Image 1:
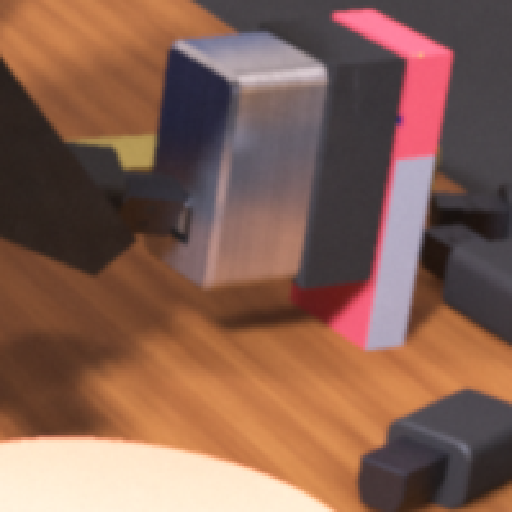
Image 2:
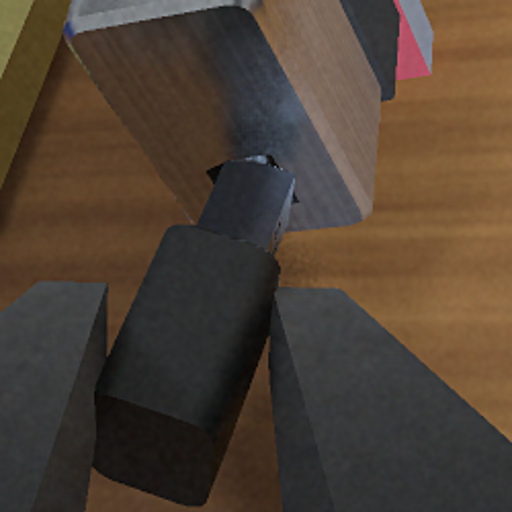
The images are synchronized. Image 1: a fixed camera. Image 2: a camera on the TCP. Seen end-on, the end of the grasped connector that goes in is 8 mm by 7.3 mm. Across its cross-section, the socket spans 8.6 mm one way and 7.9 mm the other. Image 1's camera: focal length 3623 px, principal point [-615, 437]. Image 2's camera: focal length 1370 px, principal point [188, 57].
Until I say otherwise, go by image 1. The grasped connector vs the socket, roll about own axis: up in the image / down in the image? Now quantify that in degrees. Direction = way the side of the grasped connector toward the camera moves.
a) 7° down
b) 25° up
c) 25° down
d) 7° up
c

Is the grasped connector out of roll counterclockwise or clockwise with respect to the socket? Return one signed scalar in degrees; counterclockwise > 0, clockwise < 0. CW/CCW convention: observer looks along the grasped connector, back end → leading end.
-25

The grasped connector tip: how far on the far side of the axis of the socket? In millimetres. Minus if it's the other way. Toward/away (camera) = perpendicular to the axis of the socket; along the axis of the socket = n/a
-3.3

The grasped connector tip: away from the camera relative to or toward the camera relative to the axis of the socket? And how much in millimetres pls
Toward, 3.3 mm

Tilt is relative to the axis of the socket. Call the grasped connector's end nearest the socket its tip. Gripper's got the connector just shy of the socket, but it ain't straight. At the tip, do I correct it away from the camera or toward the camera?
Away

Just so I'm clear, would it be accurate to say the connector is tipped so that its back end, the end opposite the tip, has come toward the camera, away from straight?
No

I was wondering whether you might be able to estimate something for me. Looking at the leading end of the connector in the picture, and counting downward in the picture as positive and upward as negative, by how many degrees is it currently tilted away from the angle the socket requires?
+11°

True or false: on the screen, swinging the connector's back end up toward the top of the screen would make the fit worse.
True
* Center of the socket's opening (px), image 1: [178, 213]
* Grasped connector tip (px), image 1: [172, 203]
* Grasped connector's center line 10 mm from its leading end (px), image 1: [116, 197]
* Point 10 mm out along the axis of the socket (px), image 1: [124, 219]
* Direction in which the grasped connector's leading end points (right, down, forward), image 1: [0.96, 0.07, 0.28]
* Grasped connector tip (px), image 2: [257, 187]
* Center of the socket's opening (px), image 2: [250, 183]
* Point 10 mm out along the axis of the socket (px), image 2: [238, 264]
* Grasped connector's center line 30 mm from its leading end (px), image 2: [154, 437]
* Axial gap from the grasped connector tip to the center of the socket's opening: 2.9 mm
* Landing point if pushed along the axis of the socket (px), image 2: [261, 164]
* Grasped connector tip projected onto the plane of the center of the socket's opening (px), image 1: [188, 201]

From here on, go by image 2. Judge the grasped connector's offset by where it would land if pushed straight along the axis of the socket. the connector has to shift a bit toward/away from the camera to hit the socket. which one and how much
away, 3.6 mm

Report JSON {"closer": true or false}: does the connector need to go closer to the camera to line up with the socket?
{"closer": false}
